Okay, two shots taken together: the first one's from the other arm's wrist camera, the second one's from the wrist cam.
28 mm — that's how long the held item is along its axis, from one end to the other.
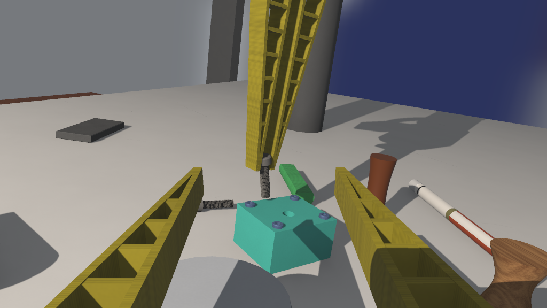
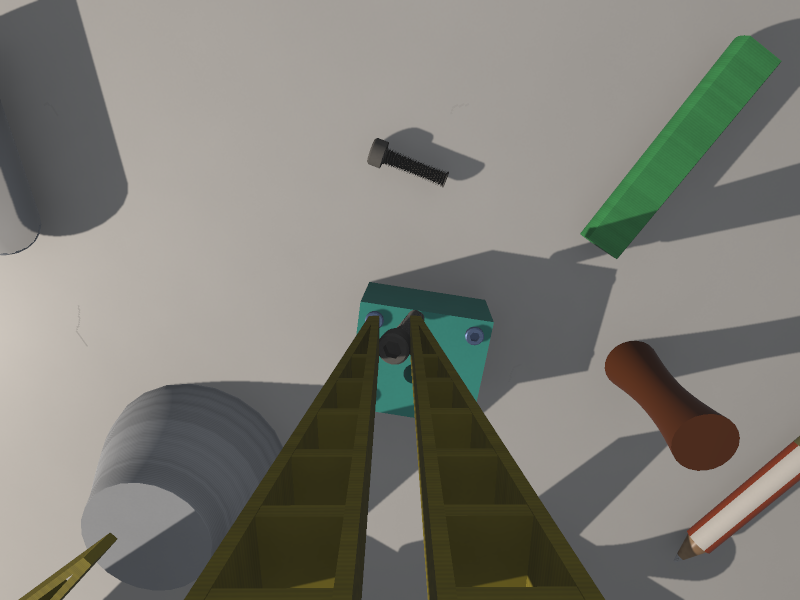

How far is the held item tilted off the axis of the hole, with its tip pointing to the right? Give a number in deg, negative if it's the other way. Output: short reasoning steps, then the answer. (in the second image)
Tip at [415, 318]
20 mm back along its center line: [399, 340]
If it were straight, that would be at [414, 341]
The difference has a component of 14.7 px to the left
At about 3.48 px/mm, that's 14.7 / 3.48 = 4.2 mm
Its back end leans asin(4.2 / 20) = 12° that way, so its tip points to the right
Answer: 12
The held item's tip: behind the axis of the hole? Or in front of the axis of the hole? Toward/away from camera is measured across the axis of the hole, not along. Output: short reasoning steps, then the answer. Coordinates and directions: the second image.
The second image: tip at [415, 318], hole at [414, 374]
The first image: tip at [265, 196], hole at [288, 213]
Let g be the gap along the axis, d the offset away from the second image's camera, and s the offset to the right in the second image
s ≈ -0.6 mm
In the second image it looks -18.0 mm out along the axis: 0.44 g + 0.9 d = -18.0
In the first image it looks 8.5 mm out along the axis: 0.92 g - 0.28 d + 0.28 s = 8.5
Solving: g = 2.9 mm, d = -21.4 mm
Answer: in front
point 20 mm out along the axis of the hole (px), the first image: [293, 181]
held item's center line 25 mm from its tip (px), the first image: [263, 159]
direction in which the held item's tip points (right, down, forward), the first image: [0.04, 0.92, 0.40]
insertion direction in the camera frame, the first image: [-0.12, 0.96, 0.27]
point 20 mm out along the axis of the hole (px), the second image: [412, 402]
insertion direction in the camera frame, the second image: [0.06, -0.30, 0.95]
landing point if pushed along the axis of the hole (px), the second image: [416, 315]
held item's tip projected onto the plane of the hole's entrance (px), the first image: [265, 200]
